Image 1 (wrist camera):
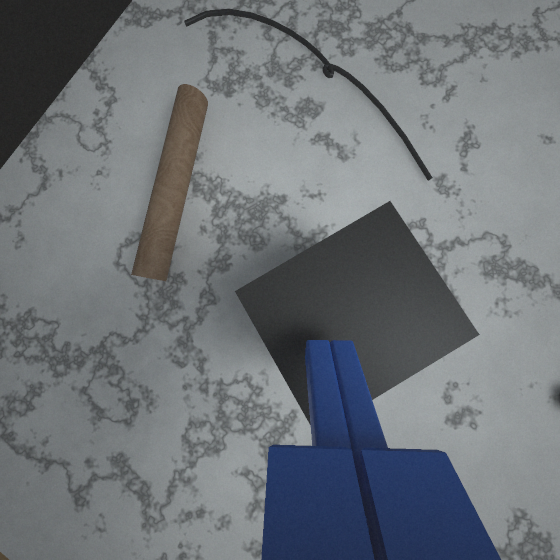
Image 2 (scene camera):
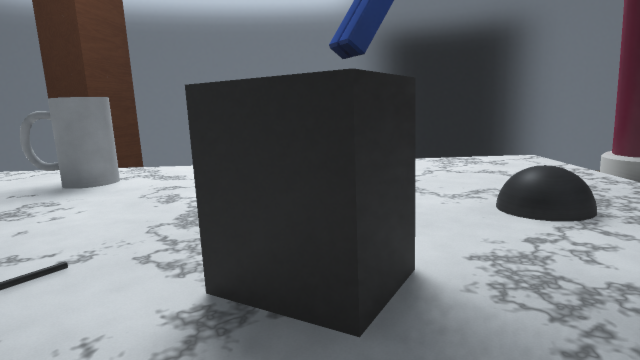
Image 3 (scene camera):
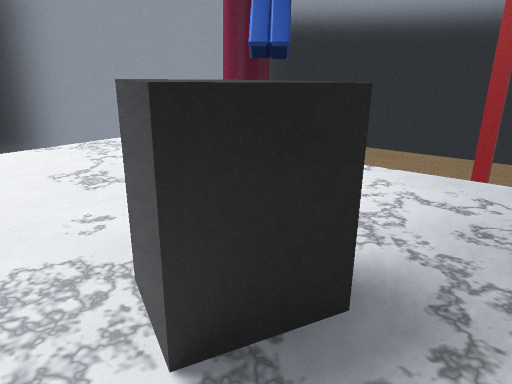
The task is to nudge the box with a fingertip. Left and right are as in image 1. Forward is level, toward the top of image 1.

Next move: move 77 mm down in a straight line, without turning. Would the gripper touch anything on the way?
Yes
